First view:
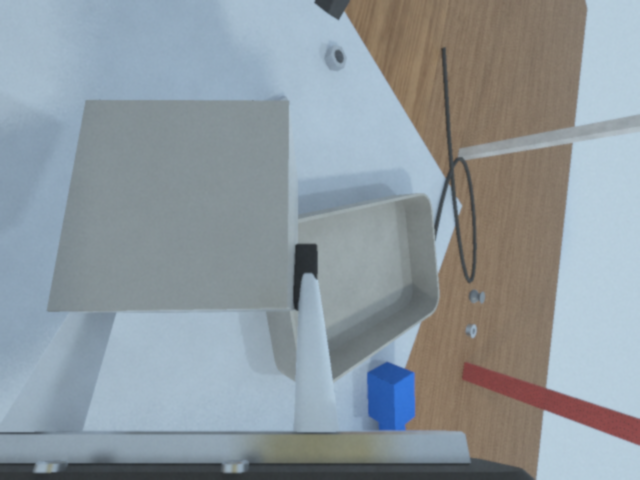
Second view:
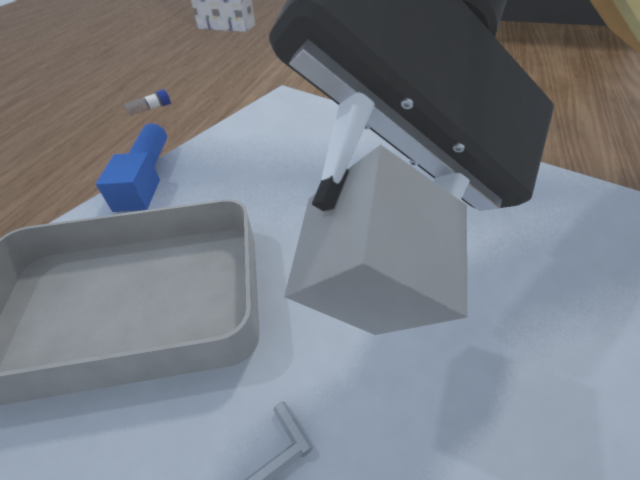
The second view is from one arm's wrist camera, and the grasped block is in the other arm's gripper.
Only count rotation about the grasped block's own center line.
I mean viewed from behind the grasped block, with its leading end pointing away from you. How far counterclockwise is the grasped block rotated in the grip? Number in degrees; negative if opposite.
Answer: -1
